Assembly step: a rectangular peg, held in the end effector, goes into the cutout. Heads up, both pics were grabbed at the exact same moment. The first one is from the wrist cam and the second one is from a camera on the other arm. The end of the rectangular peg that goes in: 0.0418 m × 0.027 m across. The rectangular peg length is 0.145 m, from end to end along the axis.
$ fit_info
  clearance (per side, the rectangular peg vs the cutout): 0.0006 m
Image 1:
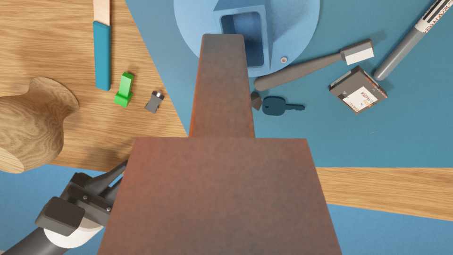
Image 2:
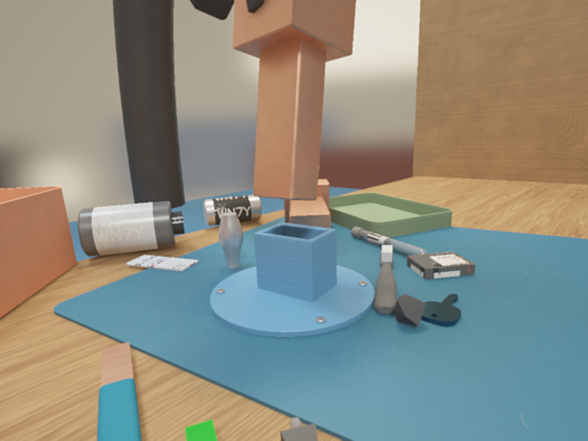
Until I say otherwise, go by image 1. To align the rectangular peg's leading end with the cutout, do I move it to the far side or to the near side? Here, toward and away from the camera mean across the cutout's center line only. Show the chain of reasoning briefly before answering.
Image 1: tip at (222, 62), cutout at (243, 42)
Image 2: tip at (284, 198), cutout at (295, 230)
Let g be the gap along the axis, d the offset away from image 1's camera, and s the offset to the right in image 1
s ≈ -10.2 mm
In image 1 it looks 16.0 mm out along the axis: 0.48 g + 0.88 d + 0.04 s = 16.0
In image 2 it looks 23.4 mm out along the axis: 0.97 g - 0.22 d + 0.13 s = 23.4
Solving: g = 26.4 mm, d = 4.2 mm
Answer: near side
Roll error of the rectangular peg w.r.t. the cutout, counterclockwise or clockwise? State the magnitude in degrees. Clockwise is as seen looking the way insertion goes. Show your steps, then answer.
Across its tip, its midline runs from (204, 62) to (240, 62)
Matched to the cutout, that would run from (205, 65) to (240, 59)
So it's rolled about 12° clockwise
Answer: clockwise, 12°
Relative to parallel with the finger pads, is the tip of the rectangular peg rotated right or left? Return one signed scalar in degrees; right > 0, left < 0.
0
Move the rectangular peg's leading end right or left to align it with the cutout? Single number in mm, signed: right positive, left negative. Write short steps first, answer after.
Tip at (222, 62), cutout at (243, 42)
Gap along the axis ≈ 26.6 mm
Pushed straight in, it lands at (229, 43)
Its miss has a component of 13.5 px left
Scale that way ≈ 1.32 px/mm
Offset = 13.5 / 1.32 = 10.2 mm
Answer: 10.2
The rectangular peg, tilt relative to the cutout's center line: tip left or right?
left
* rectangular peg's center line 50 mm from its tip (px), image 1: (222, 108)
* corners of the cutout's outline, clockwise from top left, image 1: (219, 16), (259, 11), (264, 66), (230, 68)
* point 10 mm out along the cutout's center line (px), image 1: (241, 49)
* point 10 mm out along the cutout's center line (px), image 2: (294, 218)
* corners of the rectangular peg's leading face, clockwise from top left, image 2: (253, 196), (278, 197), (316, 200), (291, 200)
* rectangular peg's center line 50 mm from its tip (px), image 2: (288, 127)
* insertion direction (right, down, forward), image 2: [0.04, 0.96, 0.26]
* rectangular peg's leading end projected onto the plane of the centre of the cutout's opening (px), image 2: (286, 234)
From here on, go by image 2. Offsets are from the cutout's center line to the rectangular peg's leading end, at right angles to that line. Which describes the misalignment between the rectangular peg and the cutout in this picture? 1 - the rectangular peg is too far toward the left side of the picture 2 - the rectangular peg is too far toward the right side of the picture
1
